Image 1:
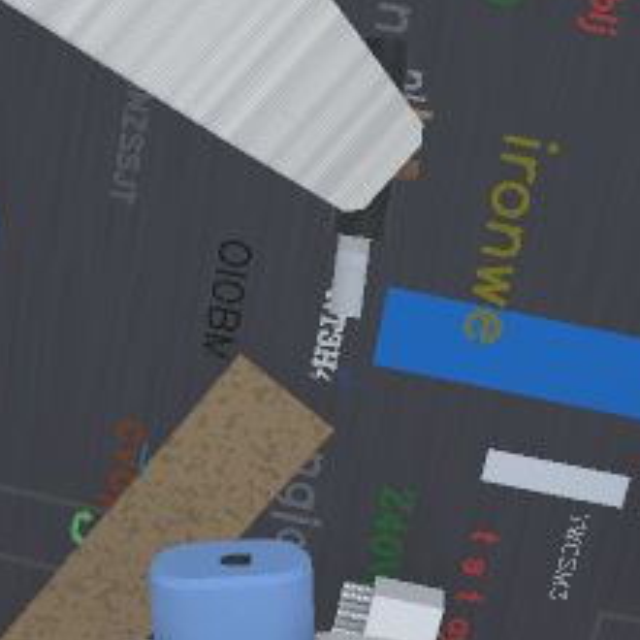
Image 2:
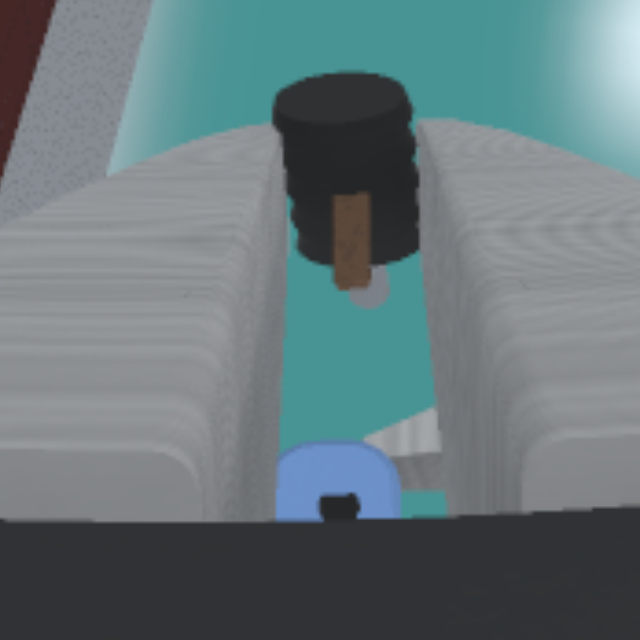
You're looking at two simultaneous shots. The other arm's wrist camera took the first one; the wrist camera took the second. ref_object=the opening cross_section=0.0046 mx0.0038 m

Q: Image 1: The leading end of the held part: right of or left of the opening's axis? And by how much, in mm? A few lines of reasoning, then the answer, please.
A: Tip at (347, 315), opening at (239, 559)
Gap along the axis ≈ 28.5 mm
Pushed straight in, it lands at (356, 565)
Its miss has a component of 116.8 px right
Scale that way ≈ 8.78 px/mm
Offset = 116.8 / 8.78 = 13.3 mm
=> Right, 13.3 mm
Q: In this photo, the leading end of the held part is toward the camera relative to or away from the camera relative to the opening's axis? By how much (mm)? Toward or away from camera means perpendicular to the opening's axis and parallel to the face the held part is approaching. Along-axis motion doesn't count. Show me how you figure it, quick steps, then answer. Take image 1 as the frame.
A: Image 1: tip at (347, 315), opening at (239, 559)
Image 2: tip at (369, 292), opening at (339, 506)
Let g be the gap along the axis, d the offset away from image 1's camera, and s the offset to the right in image 1
s ≈ 13.3 mm
In image 1 it looks 25.6 mm out along the axis: 0.95 g + 0.32 d - 0.01 s = 25.6
In image 2 it looks 5.9 mm across the axis (right is positive): -0.99 d + 0.16 s = 5.9
Solving: g = 28.4 mm, d = -3.8 mm
=> Toward, 3.8 mm
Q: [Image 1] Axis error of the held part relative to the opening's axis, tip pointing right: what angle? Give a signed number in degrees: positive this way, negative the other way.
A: -10
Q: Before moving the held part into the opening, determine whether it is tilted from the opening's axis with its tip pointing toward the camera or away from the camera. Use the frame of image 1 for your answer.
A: Toward
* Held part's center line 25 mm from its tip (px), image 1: (377, 86)
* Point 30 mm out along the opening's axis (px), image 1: (225, 302)
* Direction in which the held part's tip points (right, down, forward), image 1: [-0.13, 0.99, 0.09]
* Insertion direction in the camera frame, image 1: [0.05, 0.99, 0.15]
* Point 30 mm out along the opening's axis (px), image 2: (325, 410)
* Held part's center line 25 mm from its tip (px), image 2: (344, 131)
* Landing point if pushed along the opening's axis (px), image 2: (376, 396)
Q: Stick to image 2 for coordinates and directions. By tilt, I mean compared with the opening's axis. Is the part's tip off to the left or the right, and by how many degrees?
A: The right, 2°
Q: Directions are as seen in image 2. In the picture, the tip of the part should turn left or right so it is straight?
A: left
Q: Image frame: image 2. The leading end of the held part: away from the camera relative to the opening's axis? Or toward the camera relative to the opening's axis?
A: Away
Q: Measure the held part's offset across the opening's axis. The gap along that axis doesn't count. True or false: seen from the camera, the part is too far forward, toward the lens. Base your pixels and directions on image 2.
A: False
